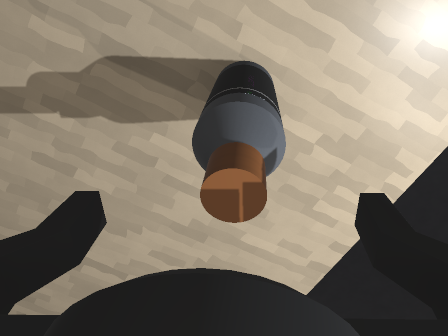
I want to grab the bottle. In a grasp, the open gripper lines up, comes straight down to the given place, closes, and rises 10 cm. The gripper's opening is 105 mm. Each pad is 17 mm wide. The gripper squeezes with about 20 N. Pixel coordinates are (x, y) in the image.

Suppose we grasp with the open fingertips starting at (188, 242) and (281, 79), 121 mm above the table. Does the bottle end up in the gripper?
Yes.
